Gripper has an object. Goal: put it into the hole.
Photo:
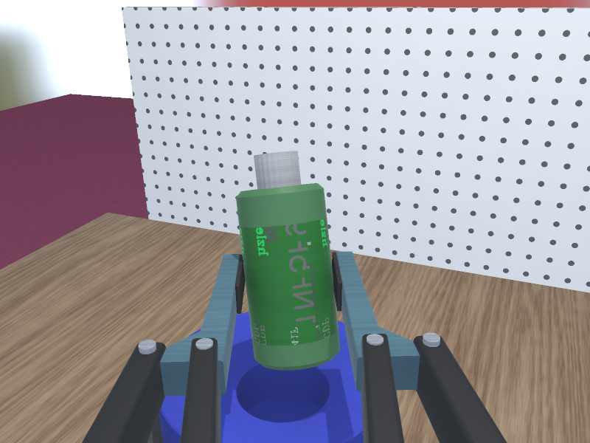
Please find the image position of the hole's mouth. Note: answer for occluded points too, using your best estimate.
[283, 388]
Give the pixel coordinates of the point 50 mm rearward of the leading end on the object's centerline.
[283, 221]
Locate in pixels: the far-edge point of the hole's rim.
[283, 359]
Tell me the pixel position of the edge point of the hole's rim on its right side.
[329, 387]
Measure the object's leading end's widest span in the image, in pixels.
75 px
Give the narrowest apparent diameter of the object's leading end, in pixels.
24 px
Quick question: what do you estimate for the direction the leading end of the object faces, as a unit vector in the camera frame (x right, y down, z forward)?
[0.11, 0.99, 0.08]
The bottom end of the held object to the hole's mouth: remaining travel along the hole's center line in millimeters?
15.9 mm
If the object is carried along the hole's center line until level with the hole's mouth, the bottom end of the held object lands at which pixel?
[298, 391]
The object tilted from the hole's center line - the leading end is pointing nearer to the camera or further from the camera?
nearer
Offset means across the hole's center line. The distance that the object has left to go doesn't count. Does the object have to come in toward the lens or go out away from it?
out
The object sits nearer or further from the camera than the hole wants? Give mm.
Nearer, 2.0 mm.
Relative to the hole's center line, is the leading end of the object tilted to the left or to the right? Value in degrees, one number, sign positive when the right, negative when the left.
+4.9
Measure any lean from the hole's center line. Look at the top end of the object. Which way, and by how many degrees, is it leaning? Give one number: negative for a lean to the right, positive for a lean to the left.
+4.9°
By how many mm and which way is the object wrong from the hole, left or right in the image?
5.7 mm right
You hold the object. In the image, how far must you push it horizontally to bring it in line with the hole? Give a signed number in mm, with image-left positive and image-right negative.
+5.7 mm
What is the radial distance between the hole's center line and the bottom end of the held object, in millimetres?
6.1 mm
